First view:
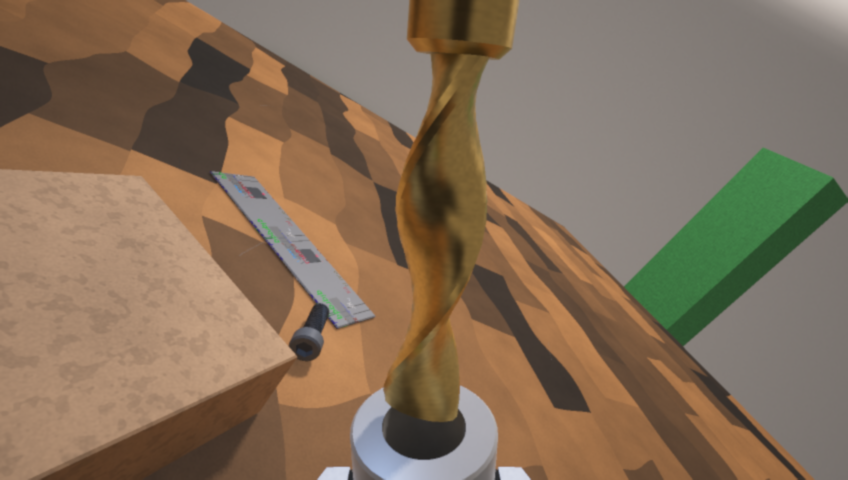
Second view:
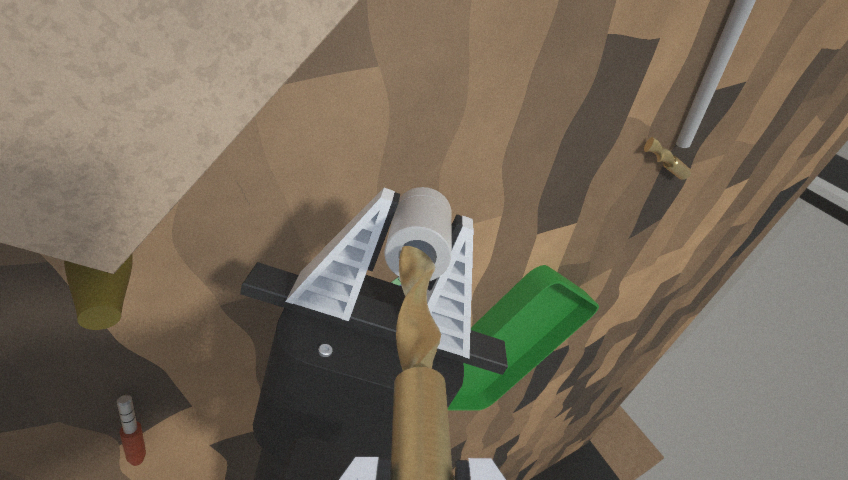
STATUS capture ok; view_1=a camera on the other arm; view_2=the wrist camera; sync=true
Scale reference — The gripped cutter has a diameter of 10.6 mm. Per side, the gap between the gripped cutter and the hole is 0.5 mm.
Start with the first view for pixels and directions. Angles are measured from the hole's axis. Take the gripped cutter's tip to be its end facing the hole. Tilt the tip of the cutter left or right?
Right

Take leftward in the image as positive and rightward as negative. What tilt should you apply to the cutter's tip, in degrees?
-5°

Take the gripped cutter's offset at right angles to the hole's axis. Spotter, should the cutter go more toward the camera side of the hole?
Yes

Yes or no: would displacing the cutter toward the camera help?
Yes

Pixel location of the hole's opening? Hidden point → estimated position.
(423, 424)

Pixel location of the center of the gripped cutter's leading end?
(420, 405)

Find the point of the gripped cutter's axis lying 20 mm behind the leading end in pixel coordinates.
(433, 277)

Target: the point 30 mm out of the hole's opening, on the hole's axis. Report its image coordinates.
(423, 219)

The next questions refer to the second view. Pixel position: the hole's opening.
(417, 256)

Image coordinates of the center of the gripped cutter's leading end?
(416, 256)

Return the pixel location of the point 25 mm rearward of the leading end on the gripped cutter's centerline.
(418, 313)

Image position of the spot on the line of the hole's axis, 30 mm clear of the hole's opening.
(408, 324)

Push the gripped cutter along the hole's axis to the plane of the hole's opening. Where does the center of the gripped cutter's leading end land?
(417, 252)

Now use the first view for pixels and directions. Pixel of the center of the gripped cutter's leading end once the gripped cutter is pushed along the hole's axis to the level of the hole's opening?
(420, 417)

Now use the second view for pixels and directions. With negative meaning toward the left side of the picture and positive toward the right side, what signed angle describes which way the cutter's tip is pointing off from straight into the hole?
-5°

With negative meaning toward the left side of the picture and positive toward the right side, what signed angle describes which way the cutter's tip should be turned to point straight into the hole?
+5°
